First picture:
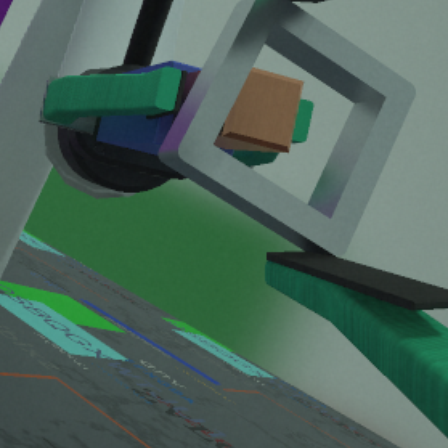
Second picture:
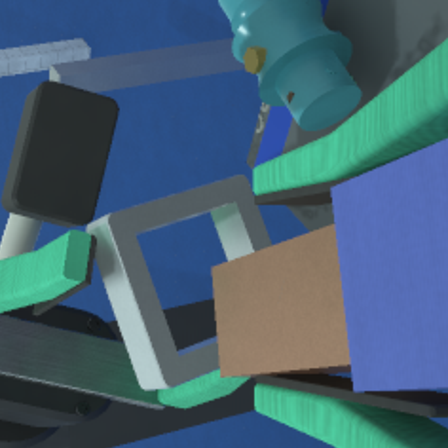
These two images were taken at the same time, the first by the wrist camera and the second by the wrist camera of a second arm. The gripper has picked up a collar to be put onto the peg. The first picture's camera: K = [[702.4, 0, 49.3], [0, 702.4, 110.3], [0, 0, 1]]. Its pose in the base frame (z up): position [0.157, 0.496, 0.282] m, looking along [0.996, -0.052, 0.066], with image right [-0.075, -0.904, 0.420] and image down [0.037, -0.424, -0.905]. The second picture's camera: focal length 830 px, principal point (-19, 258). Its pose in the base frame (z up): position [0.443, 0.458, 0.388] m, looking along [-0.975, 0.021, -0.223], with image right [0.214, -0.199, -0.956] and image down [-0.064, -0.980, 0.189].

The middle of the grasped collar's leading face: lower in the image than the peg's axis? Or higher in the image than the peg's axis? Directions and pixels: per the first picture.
Lower

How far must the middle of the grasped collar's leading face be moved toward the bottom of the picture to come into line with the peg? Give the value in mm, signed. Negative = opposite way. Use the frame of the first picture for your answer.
-3.7

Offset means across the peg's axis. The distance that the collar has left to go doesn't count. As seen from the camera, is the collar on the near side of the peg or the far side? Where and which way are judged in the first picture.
near

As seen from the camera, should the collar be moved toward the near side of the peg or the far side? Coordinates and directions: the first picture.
far

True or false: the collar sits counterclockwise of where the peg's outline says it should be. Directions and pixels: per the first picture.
False.

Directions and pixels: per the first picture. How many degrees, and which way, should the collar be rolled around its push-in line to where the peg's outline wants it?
17.7° counterclockwise.

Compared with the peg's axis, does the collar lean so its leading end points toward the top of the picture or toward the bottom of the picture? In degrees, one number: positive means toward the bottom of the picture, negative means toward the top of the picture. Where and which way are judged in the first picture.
5.3

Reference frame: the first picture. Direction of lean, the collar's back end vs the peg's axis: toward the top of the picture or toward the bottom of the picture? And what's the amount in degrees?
5.3° up

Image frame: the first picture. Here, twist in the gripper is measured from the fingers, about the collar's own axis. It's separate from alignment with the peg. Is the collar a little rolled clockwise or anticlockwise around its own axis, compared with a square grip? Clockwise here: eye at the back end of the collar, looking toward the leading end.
Clockwise

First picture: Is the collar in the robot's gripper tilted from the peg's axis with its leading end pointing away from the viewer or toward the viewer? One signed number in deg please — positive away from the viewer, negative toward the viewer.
-2.0

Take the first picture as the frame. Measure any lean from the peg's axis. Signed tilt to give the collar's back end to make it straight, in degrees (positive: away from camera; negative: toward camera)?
-2.0°
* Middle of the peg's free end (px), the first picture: (266, 108)
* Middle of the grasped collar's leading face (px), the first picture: (275, 125)
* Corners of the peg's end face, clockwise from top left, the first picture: (244, 69), (301, 84), (288, 146), (230, 131)
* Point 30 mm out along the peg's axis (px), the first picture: (343, 103)
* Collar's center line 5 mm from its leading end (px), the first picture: (289, 122)
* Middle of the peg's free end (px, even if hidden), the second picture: (260, 322)
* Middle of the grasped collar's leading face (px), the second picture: (208, 276)
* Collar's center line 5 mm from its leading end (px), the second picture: (194, 280)
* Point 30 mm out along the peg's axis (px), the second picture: (177, 339)
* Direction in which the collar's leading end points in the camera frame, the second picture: [0.32, -0.19, -0.93]
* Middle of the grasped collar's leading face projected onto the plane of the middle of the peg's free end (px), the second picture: (292, 247)
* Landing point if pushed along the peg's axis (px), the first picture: (210, 125)

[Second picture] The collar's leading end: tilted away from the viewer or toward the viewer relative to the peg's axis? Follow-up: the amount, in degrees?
5.6° away

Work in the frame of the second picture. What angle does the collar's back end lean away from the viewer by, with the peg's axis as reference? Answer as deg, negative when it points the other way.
-5.6
